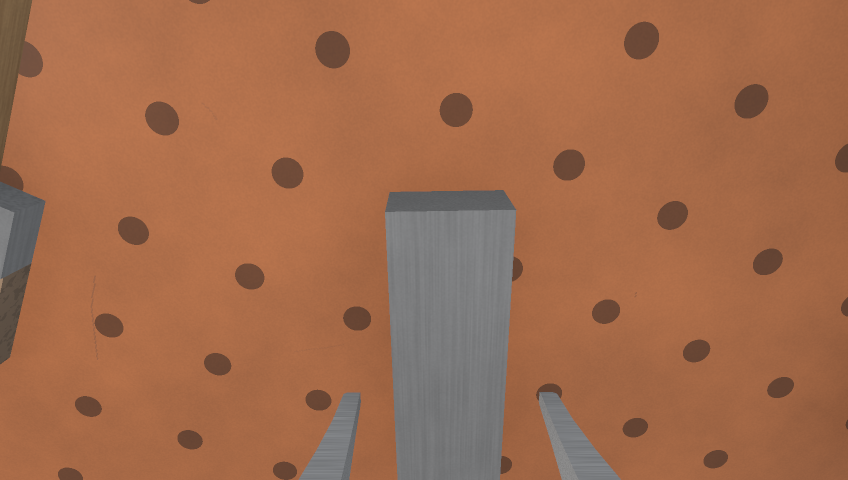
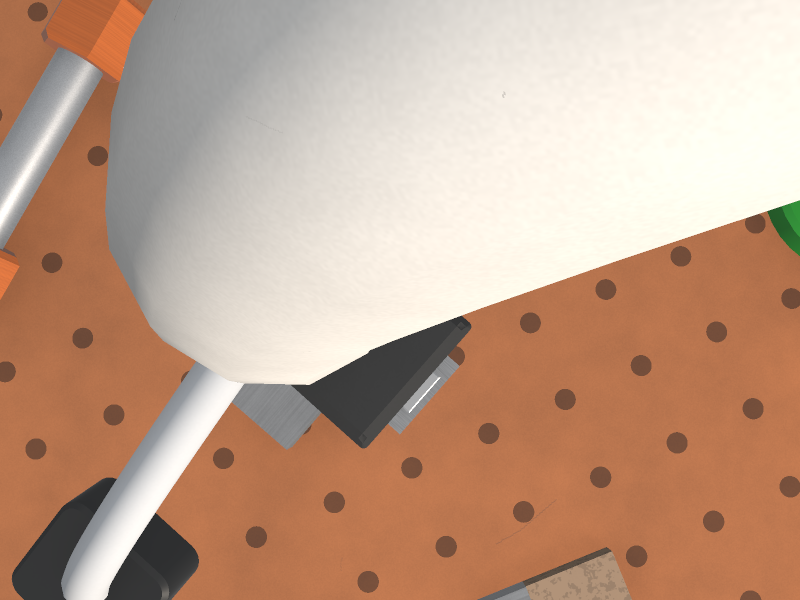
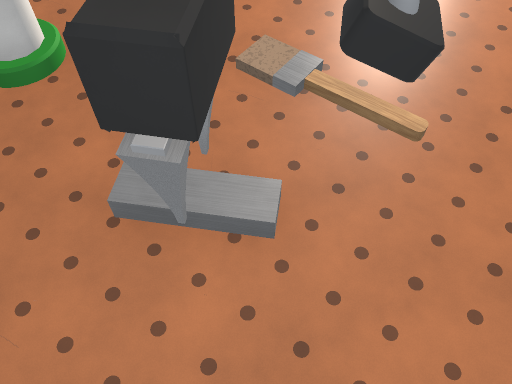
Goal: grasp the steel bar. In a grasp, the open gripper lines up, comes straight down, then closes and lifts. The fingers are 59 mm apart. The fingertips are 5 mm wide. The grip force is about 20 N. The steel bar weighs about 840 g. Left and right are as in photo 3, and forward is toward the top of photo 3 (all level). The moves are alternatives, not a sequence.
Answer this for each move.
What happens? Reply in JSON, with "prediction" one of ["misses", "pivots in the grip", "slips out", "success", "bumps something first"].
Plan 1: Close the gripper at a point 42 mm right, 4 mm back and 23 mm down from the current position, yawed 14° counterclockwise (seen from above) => {"prediction": "pivots in the grip"}
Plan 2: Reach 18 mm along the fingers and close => {"prediction": "success"}
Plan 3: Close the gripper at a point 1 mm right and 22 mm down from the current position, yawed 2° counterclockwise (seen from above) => {"prediction": "success"}
